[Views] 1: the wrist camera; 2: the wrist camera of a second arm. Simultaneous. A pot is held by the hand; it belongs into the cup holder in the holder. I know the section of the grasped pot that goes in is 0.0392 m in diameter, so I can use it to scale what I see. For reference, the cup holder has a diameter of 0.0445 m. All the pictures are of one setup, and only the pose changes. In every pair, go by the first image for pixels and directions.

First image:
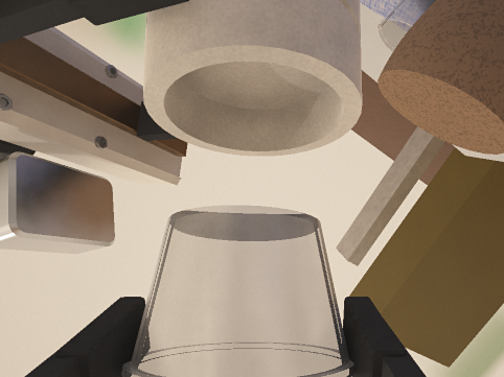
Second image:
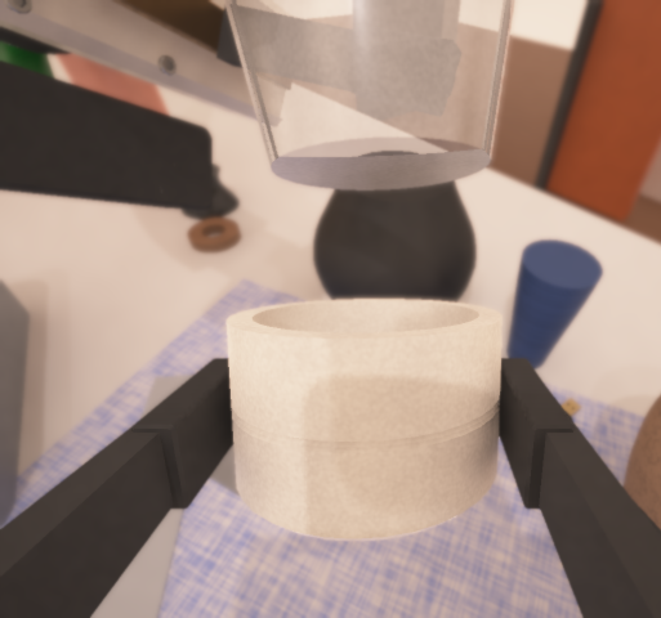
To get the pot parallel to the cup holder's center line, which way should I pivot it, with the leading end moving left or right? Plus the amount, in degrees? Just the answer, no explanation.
0 deg
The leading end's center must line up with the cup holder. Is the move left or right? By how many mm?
Right, 2.2 mm
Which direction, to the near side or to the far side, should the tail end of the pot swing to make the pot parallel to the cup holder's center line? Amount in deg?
Far side, 3 deg
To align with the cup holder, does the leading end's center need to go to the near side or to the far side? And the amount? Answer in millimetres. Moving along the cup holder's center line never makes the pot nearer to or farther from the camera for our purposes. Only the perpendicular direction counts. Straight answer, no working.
Near side, 5.2 mm

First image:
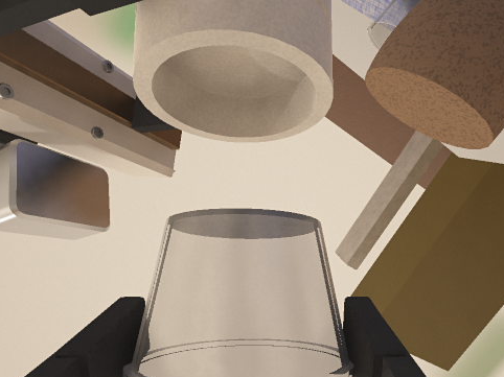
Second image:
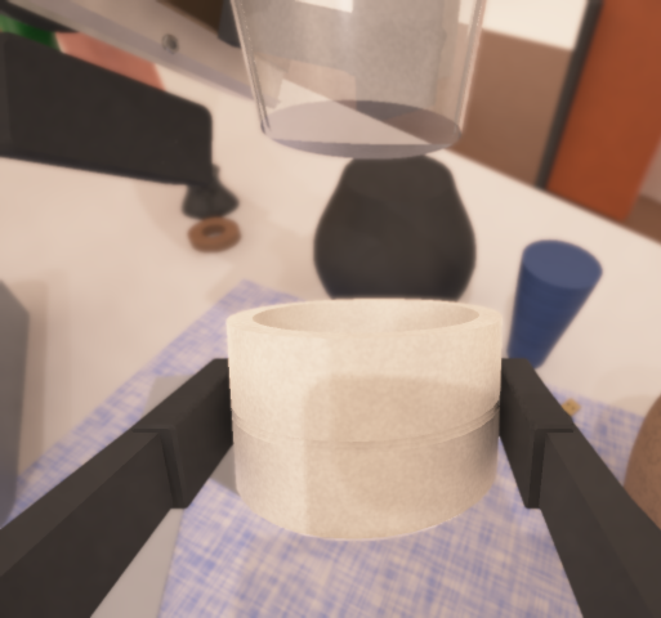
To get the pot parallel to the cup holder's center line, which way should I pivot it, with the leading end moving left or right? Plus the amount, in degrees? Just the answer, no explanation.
0 deg
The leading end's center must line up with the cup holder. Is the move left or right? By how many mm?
Left, 2.7 mm
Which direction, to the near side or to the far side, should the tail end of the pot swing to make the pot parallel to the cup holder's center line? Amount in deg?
0 deg
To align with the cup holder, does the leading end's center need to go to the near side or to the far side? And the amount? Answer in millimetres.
Far side, 2.8 mm

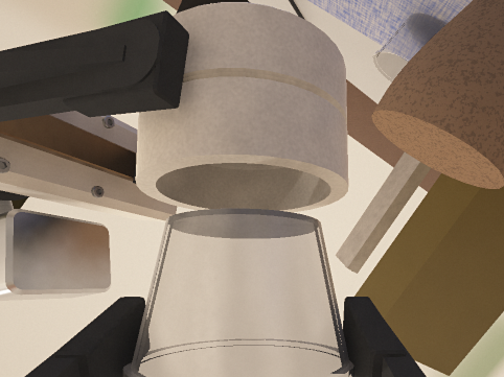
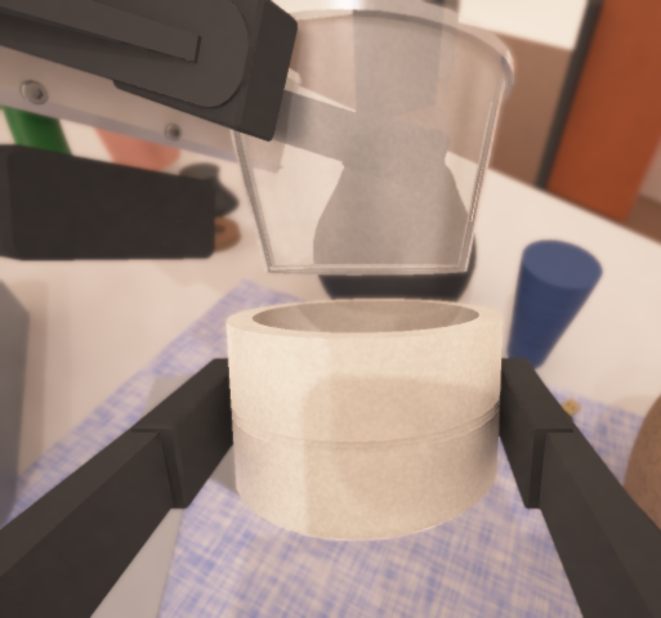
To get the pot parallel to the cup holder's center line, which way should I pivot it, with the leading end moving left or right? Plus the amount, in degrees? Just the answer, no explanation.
0 deg
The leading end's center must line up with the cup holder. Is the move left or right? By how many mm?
0.0 mm
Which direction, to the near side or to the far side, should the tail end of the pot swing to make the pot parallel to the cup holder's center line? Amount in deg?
0 deg
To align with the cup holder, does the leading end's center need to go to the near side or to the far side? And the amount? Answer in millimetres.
0.0 mm
